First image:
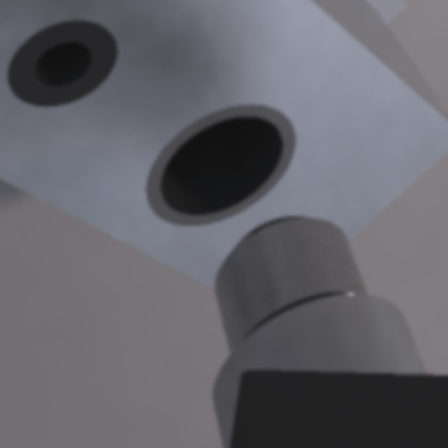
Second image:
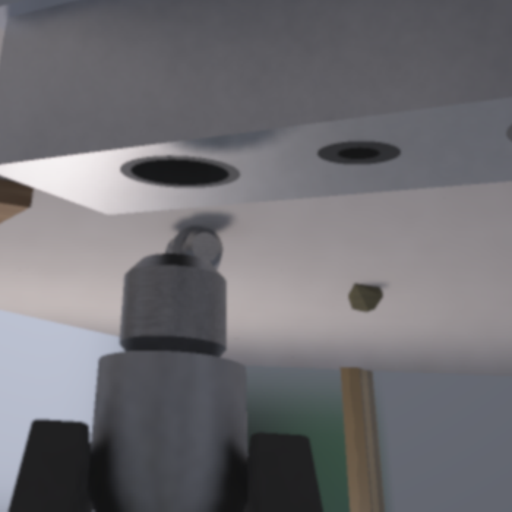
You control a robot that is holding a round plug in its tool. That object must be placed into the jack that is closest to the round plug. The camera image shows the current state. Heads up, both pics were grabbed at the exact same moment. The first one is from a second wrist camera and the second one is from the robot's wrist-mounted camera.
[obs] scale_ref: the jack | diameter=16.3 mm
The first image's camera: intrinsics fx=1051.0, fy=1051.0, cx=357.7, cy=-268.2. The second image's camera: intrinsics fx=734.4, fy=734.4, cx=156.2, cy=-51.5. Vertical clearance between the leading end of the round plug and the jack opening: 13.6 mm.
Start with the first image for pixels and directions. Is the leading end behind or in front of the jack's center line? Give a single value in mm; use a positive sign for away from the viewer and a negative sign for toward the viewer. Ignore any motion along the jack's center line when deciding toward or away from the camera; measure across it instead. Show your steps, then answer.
The first image: leading end at (277, 249), jack at (223, 166)
The second image: leading end at (175, 263), jack at (179, 172)
Let g be the gap along the axis, d the offset away from the first image's camera, and s the offset to the right in the first image
s ≈ 1.8 mm
In the first image it looks 11.0 mm out along the axis: 0.79 g + 0.62 d = 11.0
In the second image it looks -0.2 mm across the axis (right is positive): -0.99 d + 0.17 s = -0.2
Solving: g = 13.5 mm, d = 0.5 mm
Answer: 0.5
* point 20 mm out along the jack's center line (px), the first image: (282, 303)
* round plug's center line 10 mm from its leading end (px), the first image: (301, 329)
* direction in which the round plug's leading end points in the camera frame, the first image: [-0.33, -0.46, 0.83]
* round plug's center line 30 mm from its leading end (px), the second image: (166, 502)
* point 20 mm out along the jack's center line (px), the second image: (175, 307)
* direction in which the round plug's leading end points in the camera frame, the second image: [0.05, -0.79, 0.61]
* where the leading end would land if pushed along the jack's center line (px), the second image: (178, 175)
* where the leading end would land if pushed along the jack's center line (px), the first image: (237, 161)
